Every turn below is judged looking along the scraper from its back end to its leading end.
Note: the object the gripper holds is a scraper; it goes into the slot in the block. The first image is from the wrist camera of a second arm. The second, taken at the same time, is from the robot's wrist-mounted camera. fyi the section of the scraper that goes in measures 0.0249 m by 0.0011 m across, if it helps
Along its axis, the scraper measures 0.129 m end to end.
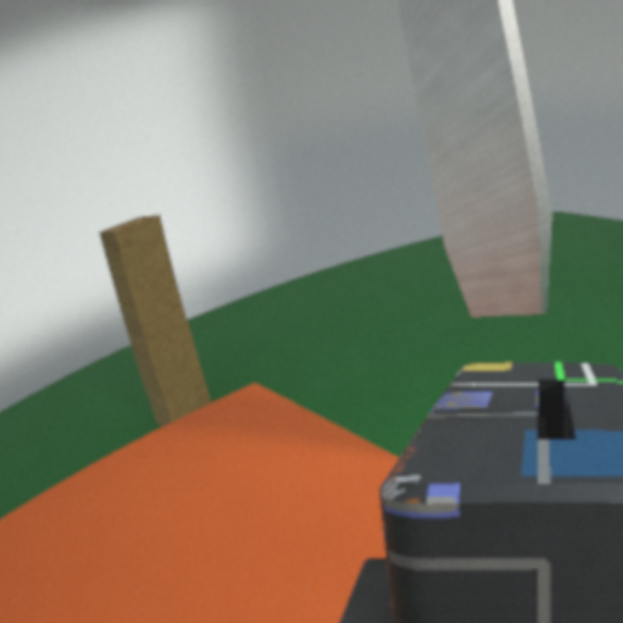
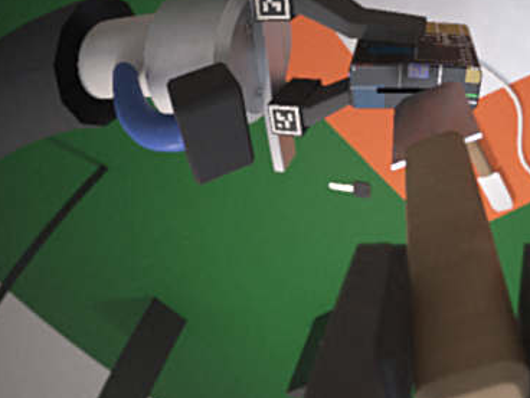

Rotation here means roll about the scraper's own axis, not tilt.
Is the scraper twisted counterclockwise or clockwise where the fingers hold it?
Counterclockwise

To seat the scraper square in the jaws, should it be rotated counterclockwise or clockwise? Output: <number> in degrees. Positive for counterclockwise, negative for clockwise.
-18.4
